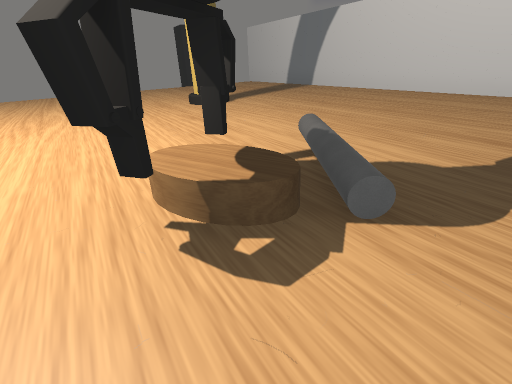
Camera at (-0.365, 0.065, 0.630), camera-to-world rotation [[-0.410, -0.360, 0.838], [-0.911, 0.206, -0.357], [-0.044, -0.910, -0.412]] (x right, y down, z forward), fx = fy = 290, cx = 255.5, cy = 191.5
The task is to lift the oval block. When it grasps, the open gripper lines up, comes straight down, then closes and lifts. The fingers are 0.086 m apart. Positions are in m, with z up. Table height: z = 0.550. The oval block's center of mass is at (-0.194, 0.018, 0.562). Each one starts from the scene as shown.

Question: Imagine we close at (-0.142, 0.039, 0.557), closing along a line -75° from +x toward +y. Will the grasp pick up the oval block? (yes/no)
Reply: no

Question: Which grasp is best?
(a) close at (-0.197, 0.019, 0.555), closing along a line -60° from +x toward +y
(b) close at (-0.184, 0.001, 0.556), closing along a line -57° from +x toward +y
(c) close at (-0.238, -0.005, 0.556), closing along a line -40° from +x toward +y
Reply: (a)

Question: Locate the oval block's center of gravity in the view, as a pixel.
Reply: (219, 177)

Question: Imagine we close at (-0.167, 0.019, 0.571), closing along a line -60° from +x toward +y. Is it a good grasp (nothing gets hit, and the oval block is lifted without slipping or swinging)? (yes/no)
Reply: no

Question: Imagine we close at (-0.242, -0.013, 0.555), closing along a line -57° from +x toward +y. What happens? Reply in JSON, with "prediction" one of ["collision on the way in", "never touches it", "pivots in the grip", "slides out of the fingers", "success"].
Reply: {"prediction": "collision on the way in"}
